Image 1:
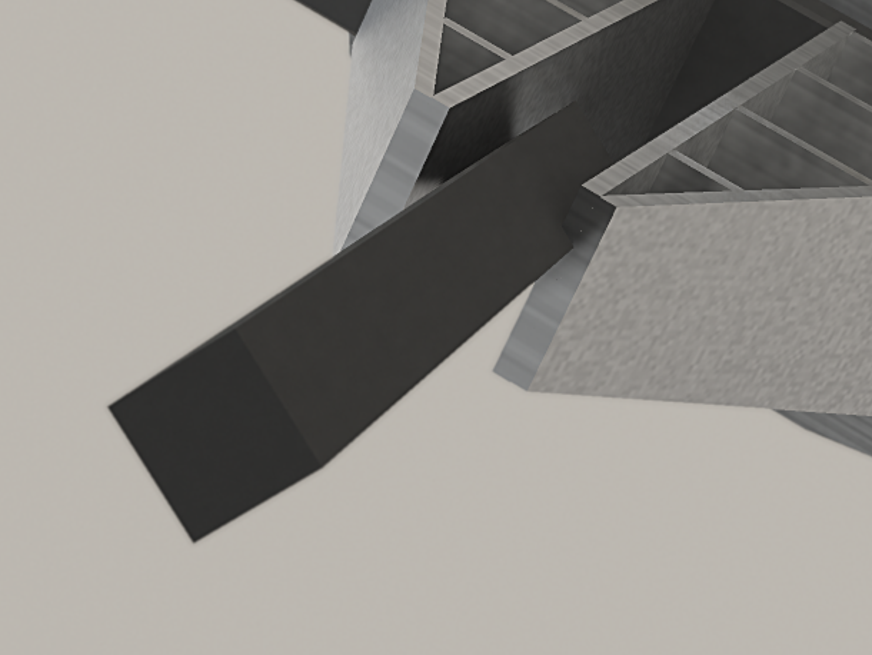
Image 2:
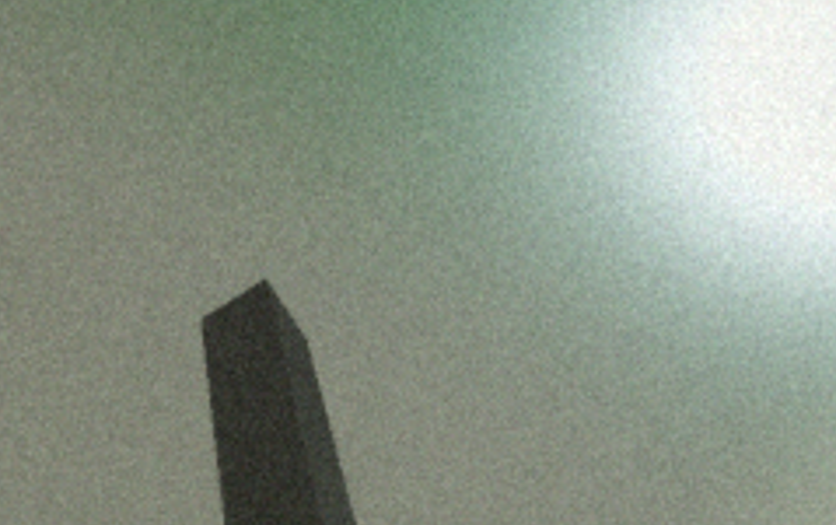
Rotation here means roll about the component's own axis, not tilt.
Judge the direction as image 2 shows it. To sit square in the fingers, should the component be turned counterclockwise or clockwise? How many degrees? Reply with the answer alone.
31° clockwise

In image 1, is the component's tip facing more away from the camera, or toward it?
Toward

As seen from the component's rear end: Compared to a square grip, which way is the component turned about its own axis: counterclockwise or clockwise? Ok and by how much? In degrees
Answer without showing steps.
31° counterclockwise
